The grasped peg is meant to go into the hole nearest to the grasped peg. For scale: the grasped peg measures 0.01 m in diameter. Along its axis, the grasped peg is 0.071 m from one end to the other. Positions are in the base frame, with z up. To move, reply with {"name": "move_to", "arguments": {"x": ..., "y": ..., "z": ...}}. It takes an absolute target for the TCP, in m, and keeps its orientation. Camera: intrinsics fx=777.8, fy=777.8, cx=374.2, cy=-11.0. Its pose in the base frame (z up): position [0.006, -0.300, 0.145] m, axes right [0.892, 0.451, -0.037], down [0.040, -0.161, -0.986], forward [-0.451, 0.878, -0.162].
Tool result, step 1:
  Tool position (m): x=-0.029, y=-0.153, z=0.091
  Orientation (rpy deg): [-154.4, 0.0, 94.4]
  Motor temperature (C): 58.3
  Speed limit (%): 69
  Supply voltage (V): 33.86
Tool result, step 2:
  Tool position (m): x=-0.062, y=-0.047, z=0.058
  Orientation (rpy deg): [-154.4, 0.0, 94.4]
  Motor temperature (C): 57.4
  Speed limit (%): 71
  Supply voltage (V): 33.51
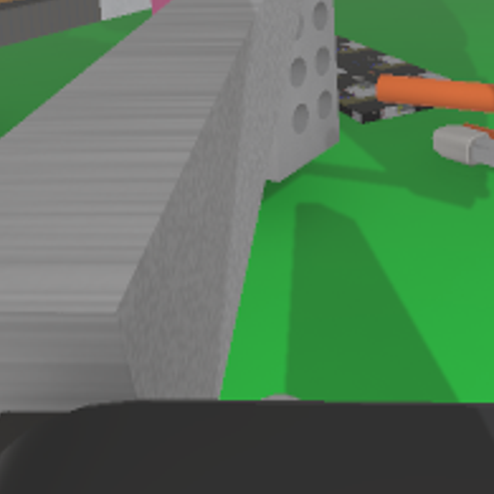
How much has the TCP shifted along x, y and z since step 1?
x=-0.033, y=0.106, z=-0.033
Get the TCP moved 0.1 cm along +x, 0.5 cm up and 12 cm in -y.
{"name": "move_to", "arguments": {"x": -0.061, "y": -0.167, "z": 0.063}}
